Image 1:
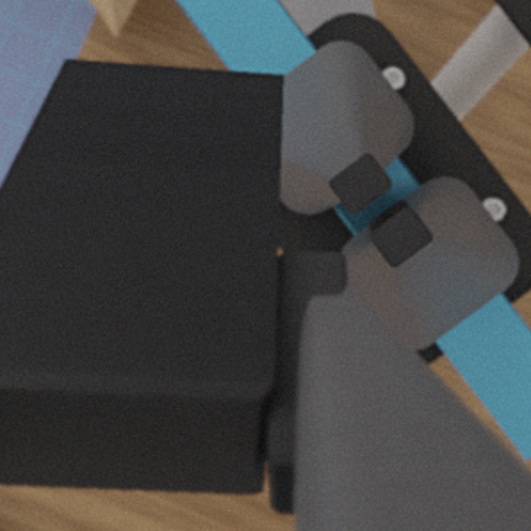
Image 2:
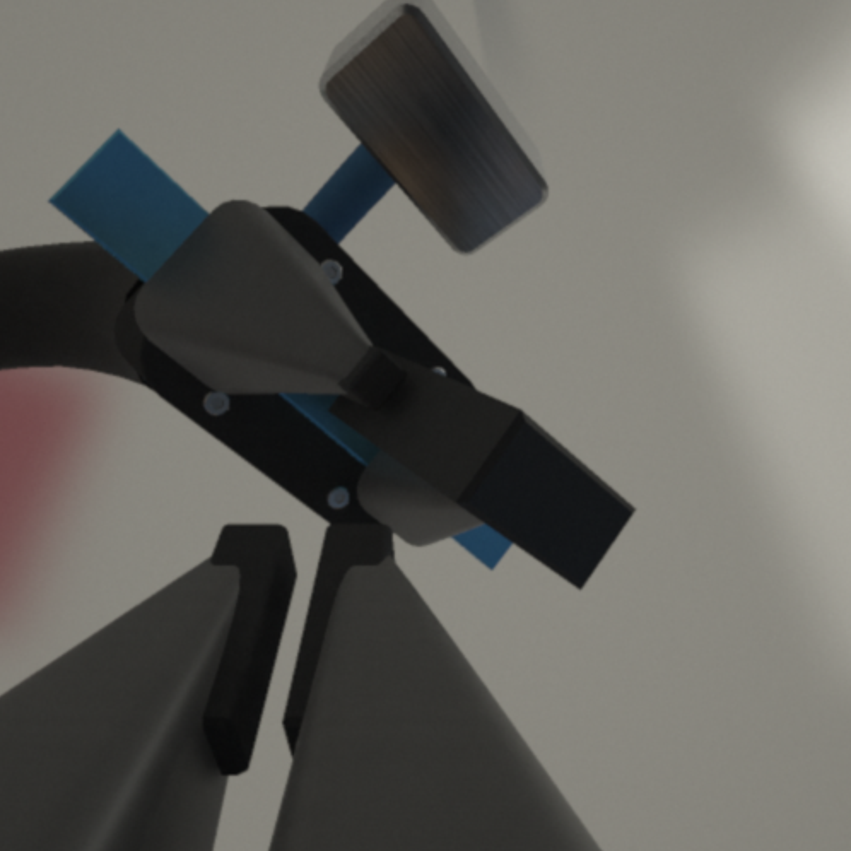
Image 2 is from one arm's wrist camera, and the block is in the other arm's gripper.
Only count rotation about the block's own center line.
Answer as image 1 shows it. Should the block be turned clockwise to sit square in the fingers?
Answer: No
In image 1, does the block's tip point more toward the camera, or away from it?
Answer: Away
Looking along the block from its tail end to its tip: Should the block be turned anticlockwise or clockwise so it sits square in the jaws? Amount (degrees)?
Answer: Anticlockwise, 5.2°
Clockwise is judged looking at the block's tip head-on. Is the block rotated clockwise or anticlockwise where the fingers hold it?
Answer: Anticlockwise
